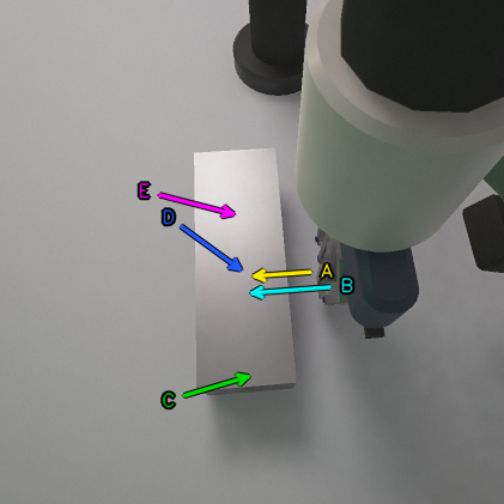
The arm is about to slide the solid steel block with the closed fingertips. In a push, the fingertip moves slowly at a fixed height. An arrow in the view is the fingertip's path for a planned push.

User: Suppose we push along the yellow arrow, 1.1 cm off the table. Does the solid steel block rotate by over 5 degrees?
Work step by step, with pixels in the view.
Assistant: The push goes from [310, 272] to [254, 276].
In the view, it goes mostly left.
The center of mass is at [243, 269]. Projected to the push's height, it's at [244, 276].
The push's line passes through the center of mass.
Pushing left, through the center of mass, slides it with almost no turn.
Answer: No
